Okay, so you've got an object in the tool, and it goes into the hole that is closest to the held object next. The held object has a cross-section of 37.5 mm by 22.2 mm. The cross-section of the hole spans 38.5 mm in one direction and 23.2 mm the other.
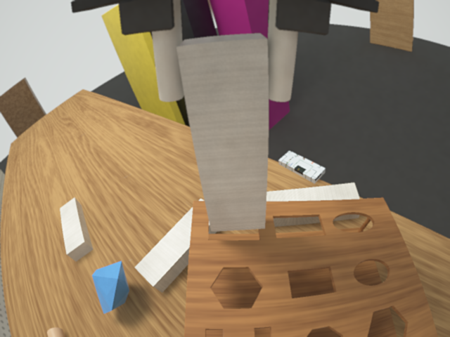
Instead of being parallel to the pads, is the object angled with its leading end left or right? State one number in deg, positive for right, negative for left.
5
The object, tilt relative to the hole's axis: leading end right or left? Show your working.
Leading end at (237, 218)
50 mm back along its center line: (233, 163)
If it were straight, that would be at (244, 167)
The difference has a component of 11.4 px left
At about 1.72 px/mm, that's 11.4 / 1.72 = 6.6 mm
Its tail end leans asin(6.6 / 50) = 8° that way, so its leading end points right
So: right
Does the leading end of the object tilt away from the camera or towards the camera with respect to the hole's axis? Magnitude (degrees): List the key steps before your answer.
If it were straight, the object would be seen about 36° from end-on
It's seen about 40° from end-on
Its tail end leans 40 - 36 = 4° away from the camera, so its leading end points towards the camera
So: 4° towards
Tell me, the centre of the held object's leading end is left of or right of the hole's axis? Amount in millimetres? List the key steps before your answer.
Leading end at (237, 218), hole at (233, 227)
Gap along the axis ≈ 11.4 mm
Pushed straight in, it lands at (236, 226)
Its miss has a component of 2.3 px right
Scale that way ≈ 1.31 px/mm
Offset = 2.3 / 1.31 = 1.8 mm
So: 1.8 mm right
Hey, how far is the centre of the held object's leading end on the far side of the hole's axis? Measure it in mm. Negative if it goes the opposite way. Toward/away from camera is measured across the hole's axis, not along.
0.9
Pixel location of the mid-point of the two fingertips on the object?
(224, 93)
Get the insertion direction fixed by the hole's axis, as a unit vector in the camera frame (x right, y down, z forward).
[-0.04, 0.74, 0.68]
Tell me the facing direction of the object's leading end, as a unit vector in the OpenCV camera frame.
[0.09, 0.78, 0.62]
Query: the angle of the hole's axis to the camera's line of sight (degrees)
34
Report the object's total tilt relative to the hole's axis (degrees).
8
